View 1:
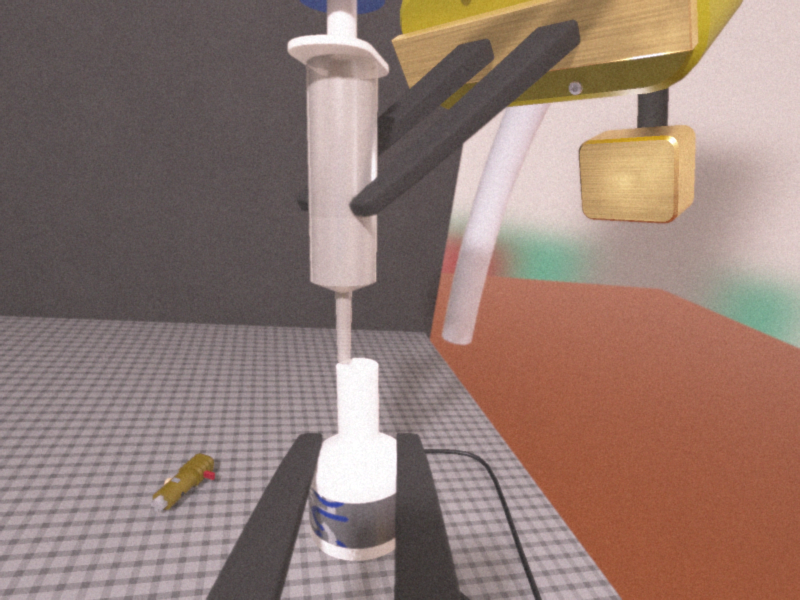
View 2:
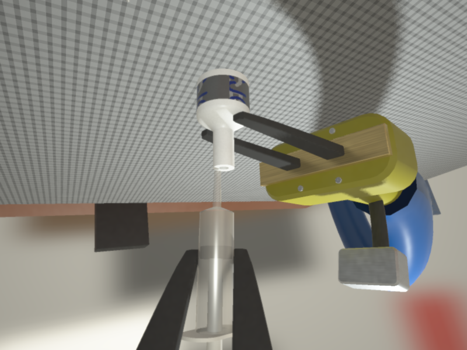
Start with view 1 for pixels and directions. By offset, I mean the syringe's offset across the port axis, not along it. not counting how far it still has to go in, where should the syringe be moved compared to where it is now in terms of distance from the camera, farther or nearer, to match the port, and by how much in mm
nearer, 1.5 mm
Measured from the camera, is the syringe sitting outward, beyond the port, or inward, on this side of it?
Outward
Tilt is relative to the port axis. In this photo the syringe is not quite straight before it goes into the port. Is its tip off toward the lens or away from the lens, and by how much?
Toward the lens, 2.1°
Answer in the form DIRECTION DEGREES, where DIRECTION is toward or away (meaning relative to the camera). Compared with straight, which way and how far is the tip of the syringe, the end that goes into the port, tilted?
toward 2.1
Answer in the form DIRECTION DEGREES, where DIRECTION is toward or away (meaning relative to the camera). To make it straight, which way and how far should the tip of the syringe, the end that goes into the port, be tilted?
away 2.1
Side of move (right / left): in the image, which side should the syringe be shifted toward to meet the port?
Right
